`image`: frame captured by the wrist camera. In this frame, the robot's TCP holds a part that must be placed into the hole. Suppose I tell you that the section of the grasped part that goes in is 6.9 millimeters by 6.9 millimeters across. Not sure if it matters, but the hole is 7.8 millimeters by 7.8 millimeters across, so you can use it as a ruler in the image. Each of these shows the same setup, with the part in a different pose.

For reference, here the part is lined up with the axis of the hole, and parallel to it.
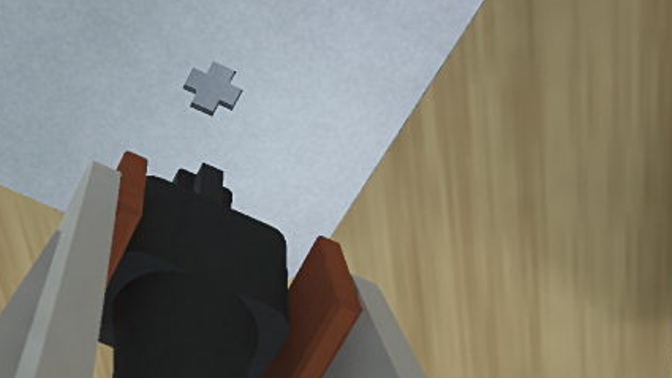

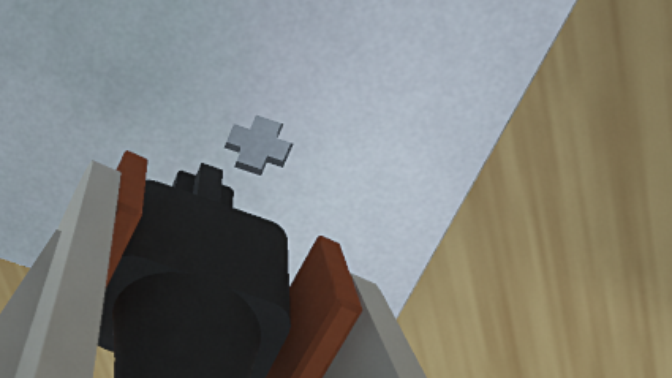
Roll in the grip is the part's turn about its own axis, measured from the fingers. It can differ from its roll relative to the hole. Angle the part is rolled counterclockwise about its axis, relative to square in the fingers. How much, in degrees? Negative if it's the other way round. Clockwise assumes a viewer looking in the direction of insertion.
5

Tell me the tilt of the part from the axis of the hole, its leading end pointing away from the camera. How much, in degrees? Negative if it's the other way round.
0

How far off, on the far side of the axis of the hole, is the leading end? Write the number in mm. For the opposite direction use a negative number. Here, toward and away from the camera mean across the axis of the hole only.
0.7

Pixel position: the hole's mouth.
x=258, y=145

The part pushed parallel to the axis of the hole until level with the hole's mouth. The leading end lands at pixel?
x=207, y=147

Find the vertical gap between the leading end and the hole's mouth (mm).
10.0 mm

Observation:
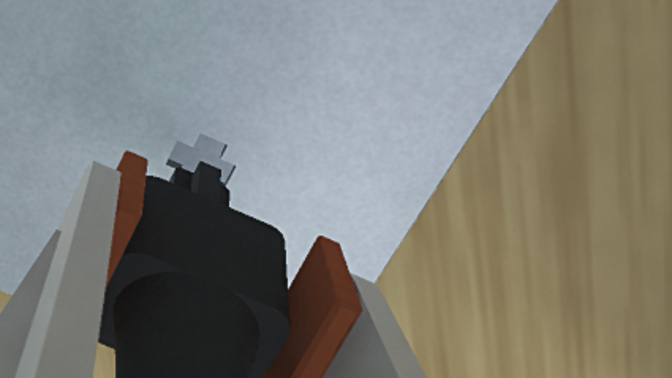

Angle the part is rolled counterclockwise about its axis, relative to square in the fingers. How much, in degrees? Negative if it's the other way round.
0

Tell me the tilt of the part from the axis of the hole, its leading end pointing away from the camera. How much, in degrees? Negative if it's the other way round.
-2

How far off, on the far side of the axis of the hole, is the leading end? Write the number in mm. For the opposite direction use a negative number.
-0.1

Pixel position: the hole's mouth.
x=200, y=165

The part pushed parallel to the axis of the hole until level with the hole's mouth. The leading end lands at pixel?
x=201, y=164

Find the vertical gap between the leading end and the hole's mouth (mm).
5.2 mm
